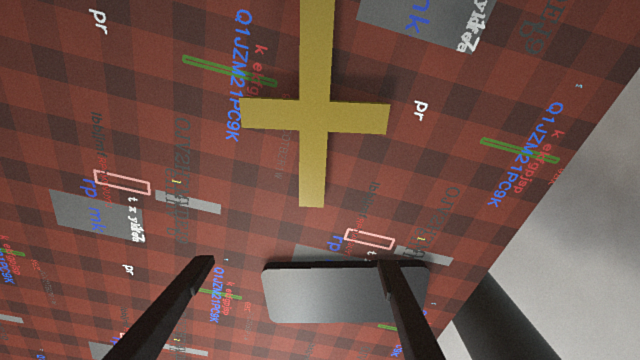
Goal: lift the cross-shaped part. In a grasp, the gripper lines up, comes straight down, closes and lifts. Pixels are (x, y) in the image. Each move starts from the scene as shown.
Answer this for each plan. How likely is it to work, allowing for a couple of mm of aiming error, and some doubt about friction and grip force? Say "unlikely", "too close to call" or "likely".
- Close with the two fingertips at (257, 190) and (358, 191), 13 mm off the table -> too close to call
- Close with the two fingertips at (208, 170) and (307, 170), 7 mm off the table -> unlikely
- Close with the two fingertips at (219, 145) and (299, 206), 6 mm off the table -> unlikely
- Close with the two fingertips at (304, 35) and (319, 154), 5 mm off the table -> unlikely
